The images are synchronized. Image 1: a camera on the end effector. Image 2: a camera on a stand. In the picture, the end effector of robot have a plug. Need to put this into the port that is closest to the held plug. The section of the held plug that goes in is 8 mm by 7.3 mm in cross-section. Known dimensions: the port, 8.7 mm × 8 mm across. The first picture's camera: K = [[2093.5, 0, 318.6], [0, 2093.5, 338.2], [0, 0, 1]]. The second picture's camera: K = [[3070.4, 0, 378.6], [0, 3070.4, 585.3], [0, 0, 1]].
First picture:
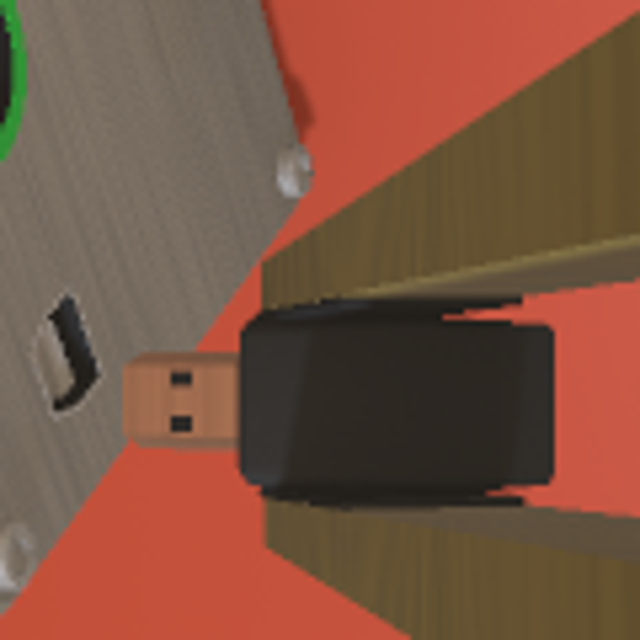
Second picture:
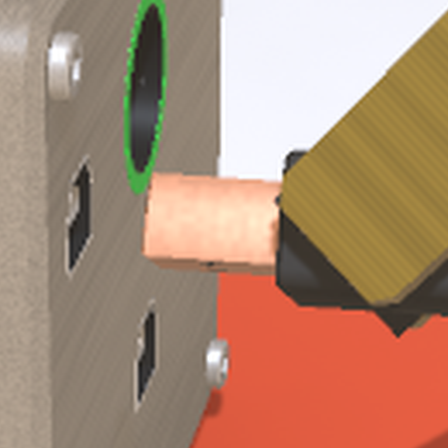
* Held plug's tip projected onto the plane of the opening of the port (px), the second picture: (70, 212)
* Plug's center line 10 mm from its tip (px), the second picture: (267, 227)
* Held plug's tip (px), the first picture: (144, 400)
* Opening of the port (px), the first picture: (65, 357)
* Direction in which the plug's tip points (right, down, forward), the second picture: [-0.99, -0.08, 0.12]
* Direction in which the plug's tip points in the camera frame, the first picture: [-0.89, 0.00, 0.45]
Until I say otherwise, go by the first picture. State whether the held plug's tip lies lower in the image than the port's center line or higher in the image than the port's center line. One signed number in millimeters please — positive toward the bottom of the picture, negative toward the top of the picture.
+3.7
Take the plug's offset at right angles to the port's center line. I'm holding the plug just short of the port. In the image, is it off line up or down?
down
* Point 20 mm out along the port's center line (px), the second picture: (304, 235)
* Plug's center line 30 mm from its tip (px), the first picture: (478, 404)
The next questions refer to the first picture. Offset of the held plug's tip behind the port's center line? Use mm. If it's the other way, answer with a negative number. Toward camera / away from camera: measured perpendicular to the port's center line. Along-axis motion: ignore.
+0.4
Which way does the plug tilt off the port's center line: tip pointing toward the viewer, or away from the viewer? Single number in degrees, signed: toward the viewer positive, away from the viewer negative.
-1.7
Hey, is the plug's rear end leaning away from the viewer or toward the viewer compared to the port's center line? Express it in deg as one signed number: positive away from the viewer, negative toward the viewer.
-1.7
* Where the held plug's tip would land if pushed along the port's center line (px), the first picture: (69, 401)
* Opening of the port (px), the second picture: (79, 213)
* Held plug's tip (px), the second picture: (153, 220)
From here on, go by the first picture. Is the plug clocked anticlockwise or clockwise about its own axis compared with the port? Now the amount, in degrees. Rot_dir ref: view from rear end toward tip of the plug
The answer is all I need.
Clockwise, 33.7 degrees
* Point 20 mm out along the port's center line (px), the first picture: (278, 352)
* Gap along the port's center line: 7.3 mm
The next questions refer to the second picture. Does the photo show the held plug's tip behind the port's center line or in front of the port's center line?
In front
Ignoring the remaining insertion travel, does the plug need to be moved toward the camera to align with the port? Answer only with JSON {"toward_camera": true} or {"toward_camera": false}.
{"toward_camera": false}
